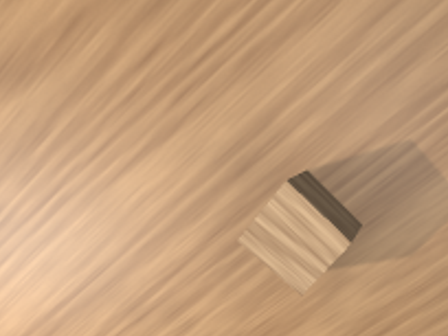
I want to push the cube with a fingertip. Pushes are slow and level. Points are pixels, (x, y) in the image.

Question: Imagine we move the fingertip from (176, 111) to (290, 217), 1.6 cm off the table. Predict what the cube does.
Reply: It slides along with almost no turn.
